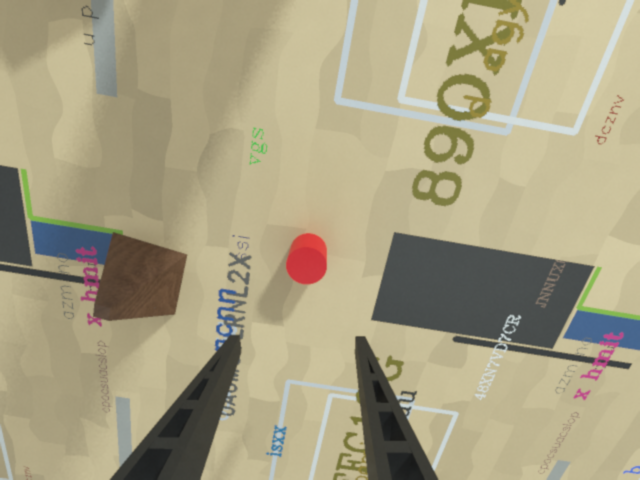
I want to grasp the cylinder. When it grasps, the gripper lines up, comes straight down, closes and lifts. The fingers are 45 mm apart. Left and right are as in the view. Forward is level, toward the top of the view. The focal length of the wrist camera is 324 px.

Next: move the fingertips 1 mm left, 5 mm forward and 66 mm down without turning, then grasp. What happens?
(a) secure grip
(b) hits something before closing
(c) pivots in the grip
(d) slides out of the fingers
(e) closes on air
a

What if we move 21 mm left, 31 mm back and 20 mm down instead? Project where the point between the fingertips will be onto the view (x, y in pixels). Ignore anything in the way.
[259, 369]

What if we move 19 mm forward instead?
[296, 301]

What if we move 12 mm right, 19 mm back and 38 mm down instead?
[327, 326]

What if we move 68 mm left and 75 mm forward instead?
[77, 145]

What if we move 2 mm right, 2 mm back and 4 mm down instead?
[302, 341]
